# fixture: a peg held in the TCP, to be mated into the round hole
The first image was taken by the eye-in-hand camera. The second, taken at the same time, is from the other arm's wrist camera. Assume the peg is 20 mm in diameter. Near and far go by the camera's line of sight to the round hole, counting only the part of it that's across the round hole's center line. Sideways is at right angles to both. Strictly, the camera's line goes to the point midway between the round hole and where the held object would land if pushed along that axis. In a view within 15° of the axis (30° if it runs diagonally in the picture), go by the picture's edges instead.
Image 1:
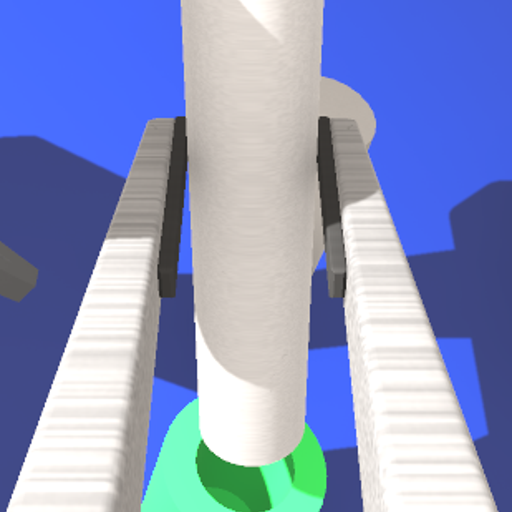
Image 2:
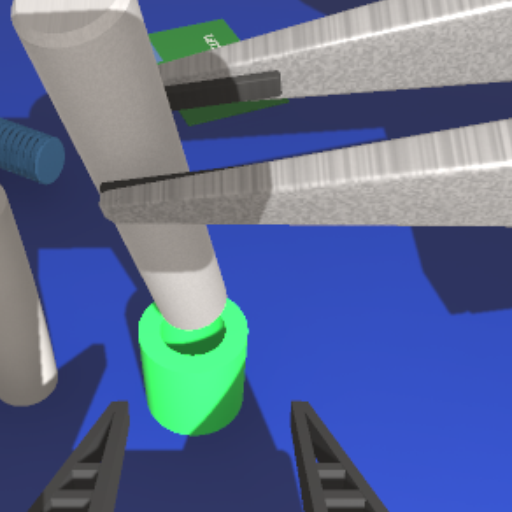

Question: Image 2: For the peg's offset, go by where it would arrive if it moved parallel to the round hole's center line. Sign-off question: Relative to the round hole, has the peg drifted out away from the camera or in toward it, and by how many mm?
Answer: In toward the camera, 2 mm
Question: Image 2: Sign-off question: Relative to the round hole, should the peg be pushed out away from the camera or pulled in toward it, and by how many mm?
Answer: Out away from the camera, 2 mm
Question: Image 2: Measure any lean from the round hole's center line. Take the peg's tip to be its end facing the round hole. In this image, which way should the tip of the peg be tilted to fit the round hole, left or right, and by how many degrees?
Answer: Left, 10.6 degrees
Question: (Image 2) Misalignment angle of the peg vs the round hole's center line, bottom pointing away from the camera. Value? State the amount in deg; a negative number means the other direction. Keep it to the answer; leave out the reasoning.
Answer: 13.1
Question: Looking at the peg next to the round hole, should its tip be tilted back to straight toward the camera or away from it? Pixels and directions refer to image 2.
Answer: Its tip should be tilted back toward the camera.
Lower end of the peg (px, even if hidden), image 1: (252, 427)
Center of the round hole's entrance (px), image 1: (245, 464)
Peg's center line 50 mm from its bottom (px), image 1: (252, 222)
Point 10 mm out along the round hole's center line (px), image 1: (257, 440)
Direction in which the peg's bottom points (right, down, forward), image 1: [0.00, 0.83, 0.56]
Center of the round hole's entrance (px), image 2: (193, 329)
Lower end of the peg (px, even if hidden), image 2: (193, 301)
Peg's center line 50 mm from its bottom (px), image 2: (149, 192)
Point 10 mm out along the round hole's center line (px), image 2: (192, 307)
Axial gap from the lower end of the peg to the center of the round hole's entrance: 15 mm
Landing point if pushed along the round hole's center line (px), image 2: (194, 335)
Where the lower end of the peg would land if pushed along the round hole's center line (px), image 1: (234, 464)
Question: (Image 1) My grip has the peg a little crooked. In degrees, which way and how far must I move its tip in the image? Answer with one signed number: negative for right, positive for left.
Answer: 16.2°
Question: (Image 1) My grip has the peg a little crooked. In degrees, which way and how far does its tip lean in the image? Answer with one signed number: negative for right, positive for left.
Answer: -16.2°
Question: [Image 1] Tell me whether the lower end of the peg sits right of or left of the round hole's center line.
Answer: Left
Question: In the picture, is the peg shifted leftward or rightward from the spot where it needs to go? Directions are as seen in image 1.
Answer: It's shifted leftward.
